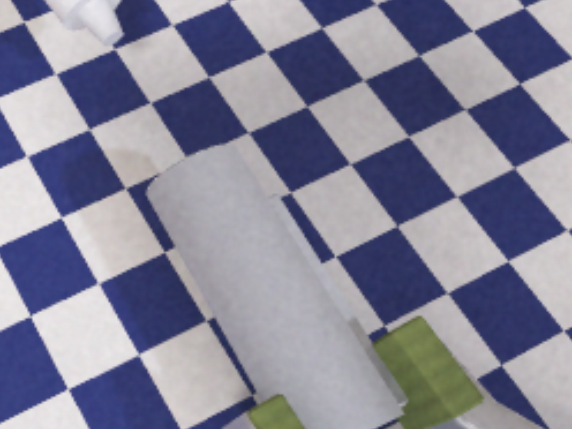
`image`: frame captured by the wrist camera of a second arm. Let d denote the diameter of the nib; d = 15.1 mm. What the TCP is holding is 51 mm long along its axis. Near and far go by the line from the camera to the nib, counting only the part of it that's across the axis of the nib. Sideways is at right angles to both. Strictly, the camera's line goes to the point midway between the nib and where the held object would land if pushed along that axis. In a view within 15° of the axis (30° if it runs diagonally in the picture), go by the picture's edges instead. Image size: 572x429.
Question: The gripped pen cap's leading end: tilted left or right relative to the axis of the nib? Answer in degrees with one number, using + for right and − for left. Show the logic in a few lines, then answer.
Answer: Leading end at (190, 170)
30 mm back along its center line: (278, 318)
If it were straight, that would be at (286, 313)
The difference has a component of 9.0 px left
At about 5.87 px/mm, that's 9.0 / 5.87 = 1.5 mm
Its rear end leans asin(1.5 / 30) = 3° that way, so its leading end points right
So: 3
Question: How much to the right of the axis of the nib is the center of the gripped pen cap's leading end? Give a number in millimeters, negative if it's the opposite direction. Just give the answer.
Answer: -1.7
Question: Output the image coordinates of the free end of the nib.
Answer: (113, 38)
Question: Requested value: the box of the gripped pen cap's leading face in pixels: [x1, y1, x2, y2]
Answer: [145, 142, 235, 196]
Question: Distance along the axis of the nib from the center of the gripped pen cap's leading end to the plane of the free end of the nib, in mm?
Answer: 29.8 mm
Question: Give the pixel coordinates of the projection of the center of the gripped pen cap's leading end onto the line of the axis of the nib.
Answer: (196, 162)
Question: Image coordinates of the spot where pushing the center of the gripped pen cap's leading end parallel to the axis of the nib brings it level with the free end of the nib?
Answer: (109, 48)
